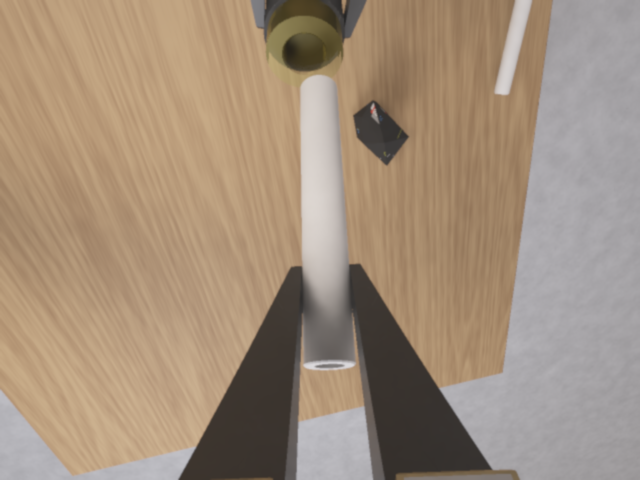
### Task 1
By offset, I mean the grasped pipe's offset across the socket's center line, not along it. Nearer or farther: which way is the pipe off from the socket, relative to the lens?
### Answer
Farther
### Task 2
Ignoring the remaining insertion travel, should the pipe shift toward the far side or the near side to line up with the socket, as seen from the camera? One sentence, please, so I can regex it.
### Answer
It should shift toward the near side.
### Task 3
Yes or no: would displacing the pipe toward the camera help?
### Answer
Yes
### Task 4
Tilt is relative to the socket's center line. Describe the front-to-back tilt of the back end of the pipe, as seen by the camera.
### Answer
Leaning away from the camera
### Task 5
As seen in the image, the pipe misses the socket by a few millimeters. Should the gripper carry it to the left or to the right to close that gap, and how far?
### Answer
To the left, 5.3 mm
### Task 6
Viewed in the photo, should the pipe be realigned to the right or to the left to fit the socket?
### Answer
Left
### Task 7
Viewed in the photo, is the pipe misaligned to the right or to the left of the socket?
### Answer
Right
